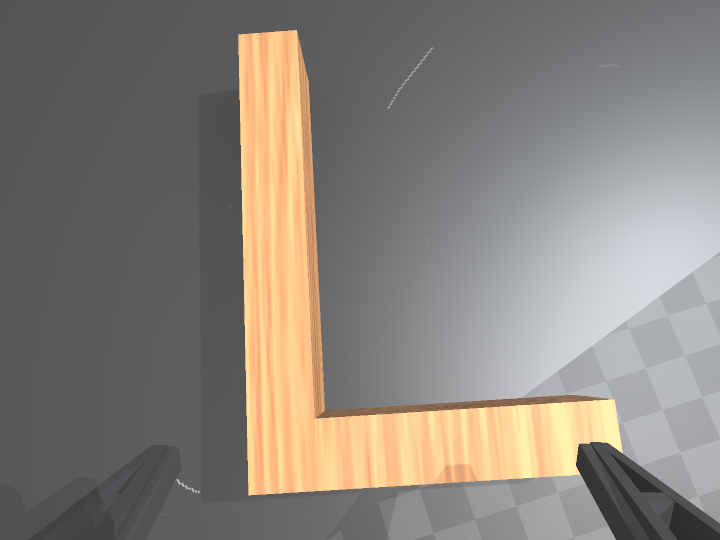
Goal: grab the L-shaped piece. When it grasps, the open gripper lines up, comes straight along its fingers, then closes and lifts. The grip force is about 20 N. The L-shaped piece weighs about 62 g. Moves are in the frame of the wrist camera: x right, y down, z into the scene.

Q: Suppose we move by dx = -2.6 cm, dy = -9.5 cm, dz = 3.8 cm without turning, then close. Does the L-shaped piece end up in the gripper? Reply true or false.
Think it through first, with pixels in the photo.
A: Open fingertips: (132, 56) and (418, 48)
Their height above the table: 4.1 cm
Way in: clear.
Between the pads: nothing. They close 1.2 cm short of it.
Answer: false

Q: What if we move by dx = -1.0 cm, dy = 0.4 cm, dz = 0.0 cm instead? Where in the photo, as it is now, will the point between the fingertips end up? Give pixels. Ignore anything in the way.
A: (325, 477)

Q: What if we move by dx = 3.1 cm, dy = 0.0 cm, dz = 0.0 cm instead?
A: (531, 455)
